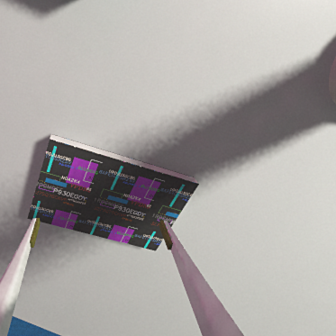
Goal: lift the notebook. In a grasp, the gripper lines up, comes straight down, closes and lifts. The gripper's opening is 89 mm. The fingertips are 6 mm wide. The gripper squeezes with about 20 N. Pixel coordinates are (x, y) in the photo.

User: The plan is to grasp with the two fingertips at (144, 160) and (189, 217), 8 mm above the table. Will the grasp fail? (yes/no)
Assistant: yes
